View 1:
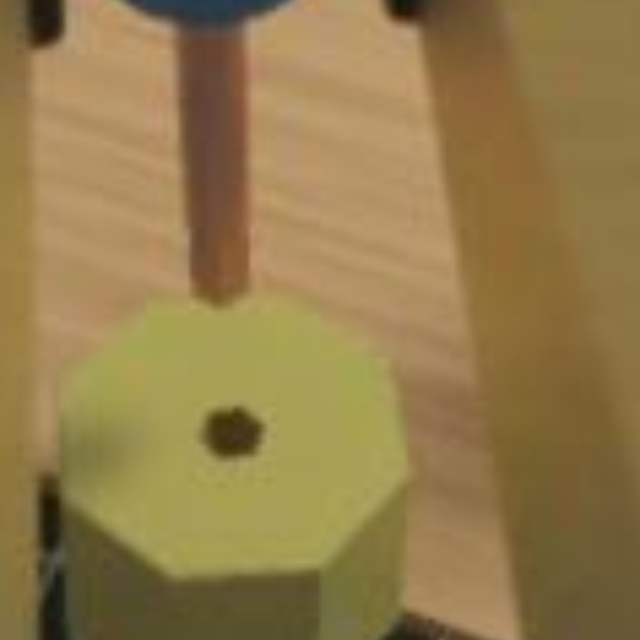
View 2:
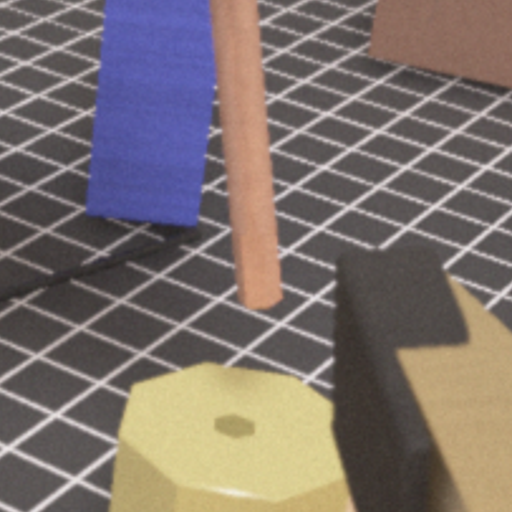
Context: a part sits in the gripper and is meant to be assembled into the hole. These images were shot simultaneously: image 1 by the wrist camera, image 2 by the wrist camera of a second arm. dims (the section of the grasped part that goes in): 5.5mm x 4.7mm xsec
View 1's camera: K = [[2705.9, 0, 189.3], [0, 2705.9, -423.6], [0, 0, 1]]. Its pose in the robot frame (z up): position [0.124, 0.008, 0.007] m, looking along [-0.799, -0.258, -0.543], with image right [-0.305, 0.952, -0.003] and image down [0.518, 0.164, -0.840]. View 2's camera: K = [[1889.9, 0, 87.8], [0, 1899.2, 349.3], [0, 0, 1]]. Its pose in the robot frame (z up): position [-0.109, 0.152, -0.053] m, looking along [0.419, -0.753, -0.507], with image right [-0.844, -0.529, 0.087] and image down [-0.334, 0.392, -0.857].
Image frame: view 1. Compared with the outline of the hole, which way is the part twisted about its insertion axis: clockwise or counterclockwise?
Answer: It's twisted counterclockwise.
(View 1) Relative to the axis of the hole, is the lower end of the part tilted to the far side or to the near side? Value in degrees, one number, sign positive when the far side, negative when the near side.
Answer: 13
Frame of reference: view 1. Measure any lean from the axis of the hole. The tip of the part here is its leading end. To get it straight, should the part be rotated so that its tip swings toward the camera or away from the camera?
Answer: Toward the camera
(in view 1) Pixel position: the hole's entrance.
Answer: x=231, y=433
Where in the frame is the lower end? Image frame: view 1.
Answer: x=219, y=281
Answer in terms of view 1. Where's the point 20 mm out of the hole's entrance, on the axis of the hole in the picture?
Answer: x=232, y=271
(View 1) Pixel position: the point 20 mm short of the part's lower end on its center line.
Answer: x=214, y=150
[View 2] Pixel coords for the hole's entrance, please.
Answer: x=234, y=426
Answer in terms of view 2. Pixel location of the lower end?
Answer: x=260, y=301
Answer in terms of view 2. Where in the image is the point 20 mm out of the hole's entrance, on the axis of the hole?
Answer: x=255, y=289
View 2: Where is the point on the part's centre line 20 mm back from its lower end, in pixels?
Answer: x=246, y=149
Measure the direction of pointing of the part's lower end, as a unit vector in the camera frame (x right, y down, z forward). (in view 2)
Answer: [0.12, 0.89, 0.44]
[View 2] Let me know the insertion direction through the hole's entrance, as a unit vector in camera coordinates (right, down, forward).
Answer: [-0.09, 0.86, 0.51]
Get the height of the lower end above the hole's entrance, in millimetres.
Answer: 18
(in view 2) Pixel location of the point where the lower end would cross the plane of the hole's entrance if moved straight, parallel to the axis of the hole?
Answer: x=241, y=423
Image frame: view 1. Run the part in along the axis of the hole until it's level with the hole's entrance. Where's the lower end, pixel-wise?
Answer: x=219, y=426
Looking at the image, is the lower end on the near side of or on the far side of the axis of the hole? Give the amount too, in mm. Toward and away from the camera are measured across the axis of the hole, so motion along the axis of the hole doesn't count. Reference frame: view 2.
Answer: 1 mm to the far side
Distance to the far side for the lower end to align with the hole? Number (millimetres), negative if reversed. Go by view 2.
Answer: -1
